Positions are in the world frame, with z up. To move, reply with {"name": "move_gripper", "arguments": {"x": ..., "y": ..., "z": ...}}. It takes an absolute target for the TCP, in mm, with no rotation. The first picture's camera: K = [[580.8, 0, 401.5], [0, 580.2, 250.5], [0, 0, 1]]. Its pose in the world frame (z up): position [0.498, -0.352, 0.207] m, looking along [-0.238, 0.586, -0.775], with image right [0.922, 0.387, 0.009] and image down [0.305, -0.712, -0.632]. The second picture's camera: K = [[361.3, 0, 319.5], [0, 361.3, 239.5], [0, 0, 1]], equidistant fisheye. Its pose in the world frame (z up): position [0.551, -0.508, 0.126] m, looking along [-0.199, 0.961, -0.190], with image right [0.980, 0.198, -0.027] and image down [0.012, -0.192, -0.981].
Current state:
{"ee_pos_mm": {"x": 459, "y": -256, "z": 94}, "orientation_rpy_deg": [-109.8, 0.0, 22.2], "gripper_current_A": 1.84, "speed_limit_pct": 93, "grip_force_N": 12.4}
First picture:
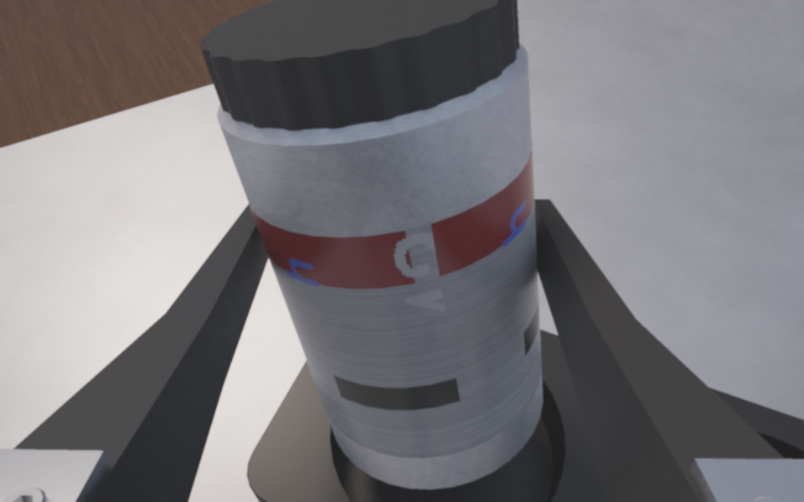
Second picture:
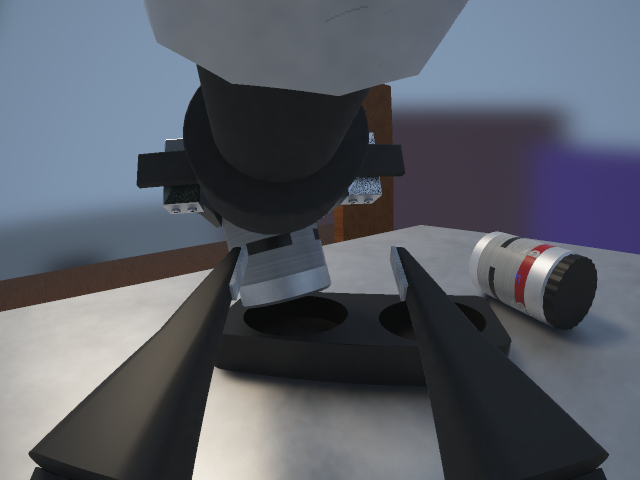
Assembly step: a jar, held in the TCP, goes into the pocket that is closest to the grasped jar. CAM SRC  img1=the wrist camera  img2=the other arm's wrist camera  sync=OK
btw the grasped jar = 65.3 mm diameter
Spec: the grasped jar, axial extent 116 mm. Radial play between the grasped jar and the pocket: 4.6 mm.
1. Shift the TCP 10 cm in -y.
{"name": "move_gripper", "arguments": {"x": 459, "y": -356, "z": 94}}

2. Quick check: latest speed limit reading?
93%

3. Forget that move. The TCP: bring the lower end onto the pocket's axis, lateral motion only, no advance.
{"name": "move_gripper", "arguments": {"x": 465, "y": -259, "z": 94}}
